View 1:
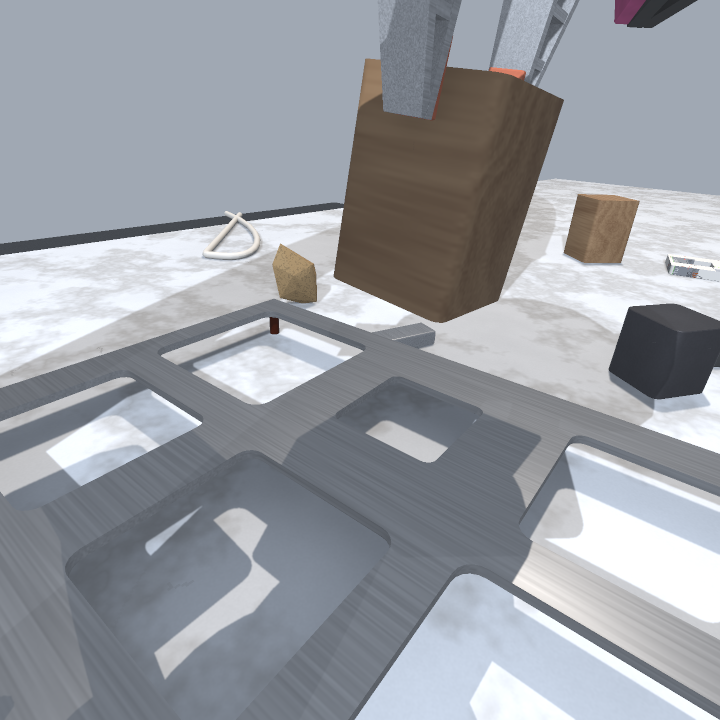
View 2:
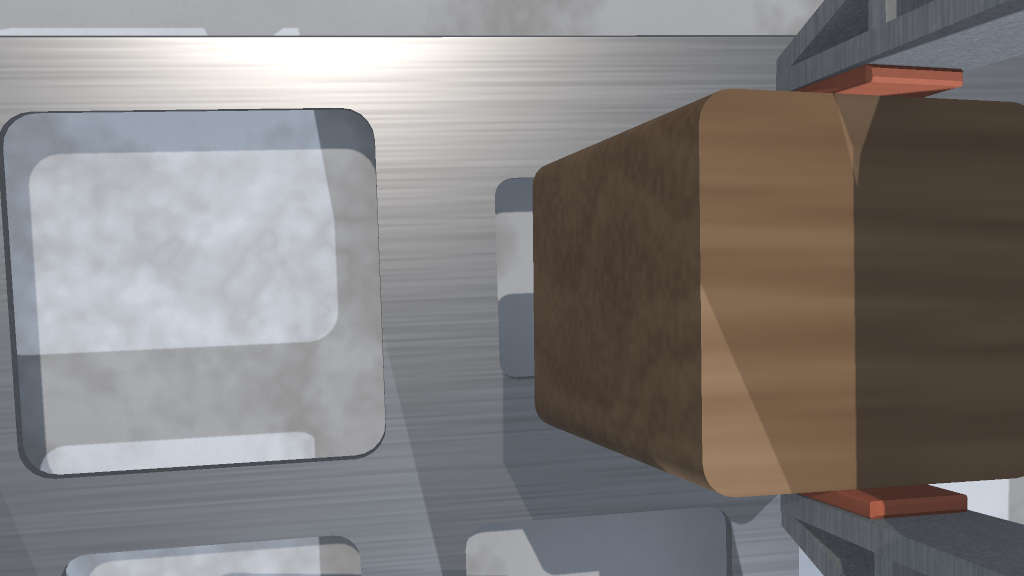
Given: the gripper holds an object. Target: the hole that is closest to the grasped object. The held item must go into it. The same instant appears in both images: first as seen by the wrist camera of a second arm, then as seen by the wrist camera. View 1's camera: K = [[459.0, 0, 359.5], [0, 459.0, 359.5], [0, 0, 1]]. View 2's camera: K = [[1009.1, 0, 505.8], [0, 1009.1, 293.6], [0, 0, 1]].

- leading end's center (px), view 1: (417, 287)
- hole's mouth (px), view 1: (410, 413)
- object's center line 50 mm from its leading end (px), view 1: (464, 94)
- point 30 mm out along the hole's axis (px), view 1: (418, 331)
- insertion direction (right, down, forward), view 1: [-0.04, 0.89, 0.46]
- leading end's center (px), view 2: (656, 293)
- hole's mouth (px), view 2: (595, 276)
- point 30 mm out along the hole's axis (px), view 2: (641, 286)
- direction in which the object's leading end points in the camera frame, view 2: [-0.26, 0.00, 0.97]
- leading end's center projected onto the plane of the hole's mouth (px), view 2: (586, 276)
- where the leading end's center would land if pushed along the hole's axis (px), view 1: (405, 411)
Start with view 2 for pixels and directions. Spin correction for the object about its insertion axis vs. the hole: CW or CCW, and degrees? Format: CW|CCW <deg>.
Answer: CCW 2
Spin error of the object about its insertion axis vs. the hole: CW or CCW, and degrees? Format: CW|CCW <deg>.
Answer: CW 2
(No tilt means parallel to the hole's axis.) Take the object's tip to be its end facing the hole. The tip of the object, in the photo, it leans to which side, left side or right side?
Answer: left
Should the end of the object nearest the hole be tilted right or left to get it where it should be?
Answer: right
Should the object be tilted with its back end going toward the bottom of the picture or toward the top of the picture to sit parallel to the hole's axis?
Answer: down
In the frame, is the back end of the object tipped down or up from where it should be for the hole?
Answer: up
